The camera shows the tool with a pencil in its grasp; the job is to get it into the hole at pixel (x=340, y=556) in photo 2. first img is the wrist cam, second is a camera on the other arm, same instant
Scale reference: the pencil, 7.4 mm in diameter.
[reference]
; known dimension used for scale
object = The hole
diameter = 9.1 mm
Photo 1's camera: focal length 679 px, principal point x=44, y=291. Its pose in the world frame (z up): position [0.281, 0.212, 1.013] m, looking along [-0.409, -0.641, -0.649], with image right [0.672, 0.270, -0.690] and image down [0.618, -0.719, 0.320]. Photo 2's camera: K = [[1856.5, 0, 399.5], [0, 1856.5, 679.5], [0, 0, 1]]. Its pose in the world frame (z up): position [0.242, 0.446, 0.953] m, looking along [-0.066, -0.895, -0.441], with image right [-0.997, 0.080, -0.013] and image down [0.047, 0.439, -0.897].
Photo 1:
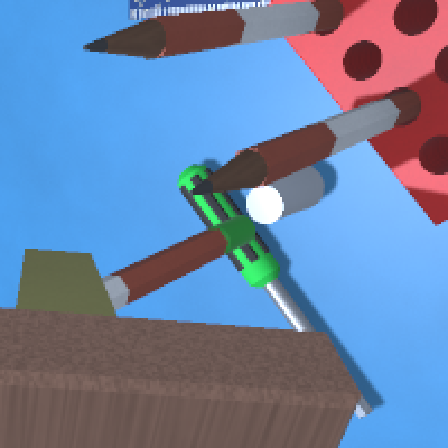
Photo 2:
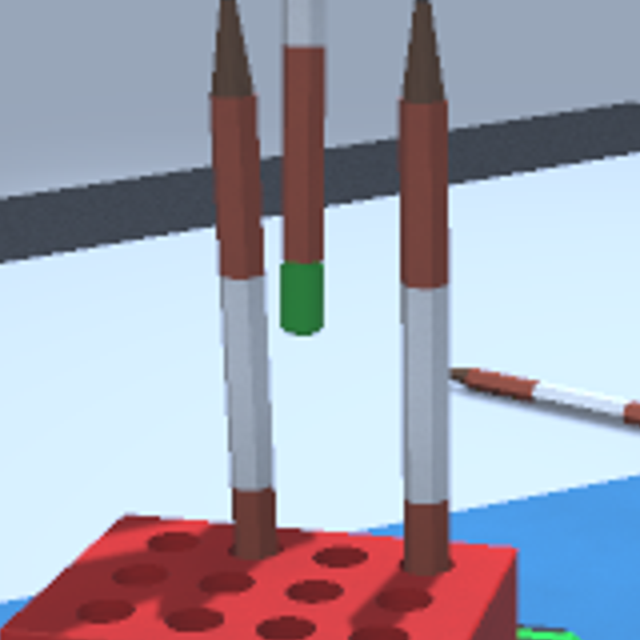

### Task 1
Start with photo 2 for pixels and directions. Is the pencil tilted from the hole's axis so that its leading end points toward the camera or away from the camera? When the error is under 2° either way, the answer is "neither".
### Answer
toward
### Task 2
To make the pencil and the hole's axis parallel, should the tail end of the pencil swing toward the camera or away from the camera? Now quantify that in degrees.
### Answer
toward, 2.9°
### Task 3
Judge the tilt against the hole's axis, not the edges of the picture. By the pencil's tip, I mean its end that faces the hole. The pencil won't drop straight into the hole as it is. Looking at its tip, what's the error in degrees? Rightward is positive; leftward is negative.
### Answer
-2.5°
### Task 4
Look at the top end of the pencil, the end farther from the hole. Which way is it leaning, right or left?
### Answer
Right
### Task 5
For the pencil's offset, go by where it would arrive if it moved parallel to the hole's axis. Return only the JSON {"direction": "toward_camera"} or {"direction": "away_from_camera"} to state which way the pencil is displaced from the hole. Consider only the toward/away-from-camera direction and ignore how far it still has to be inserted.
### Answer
{"direction": "away_from_camera"}
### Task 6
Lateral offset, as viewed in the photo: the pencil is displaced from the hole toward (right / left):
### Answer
Left
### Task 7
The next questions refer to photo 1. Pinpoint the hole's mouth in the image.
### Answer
x=362, y=60
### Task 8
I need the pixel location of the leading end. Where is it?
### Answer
x=244, y=228
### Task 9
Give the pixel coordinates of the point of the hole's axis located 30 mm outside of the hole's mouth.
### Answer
x=306, y=74
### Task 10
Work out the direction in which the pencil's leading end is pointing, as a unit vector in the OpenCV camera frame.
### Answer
[0.73, -0.33, 0.60]
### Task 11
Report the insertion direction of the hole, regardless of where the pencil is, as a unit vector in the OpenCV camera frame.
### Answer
[0.69, -0.32, 0.65]
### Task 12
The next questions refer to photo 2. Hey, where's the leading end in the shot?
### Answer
x=301, y=332
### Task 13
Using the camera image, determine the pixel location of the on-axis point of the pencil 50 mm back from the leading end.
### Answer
x=304, y=27
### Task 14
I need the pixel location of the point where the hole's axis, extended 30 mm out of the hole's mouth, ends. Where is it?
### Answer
x=335, y=376
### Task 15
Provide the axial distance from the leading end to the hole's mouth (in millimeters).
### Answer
26 mm
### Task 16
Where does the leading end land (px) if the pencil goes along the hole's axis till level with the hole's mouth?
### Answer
x=307, y=474
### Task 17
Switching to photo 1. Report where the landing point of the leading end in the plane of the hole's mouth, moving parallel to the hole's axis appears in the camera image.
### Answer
x=292, y=203
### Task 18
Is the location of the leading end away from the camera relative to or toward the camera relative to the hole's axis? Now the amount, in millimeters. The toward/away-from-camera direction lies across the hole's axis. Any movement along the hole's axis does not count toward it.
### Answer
away, 29 mm
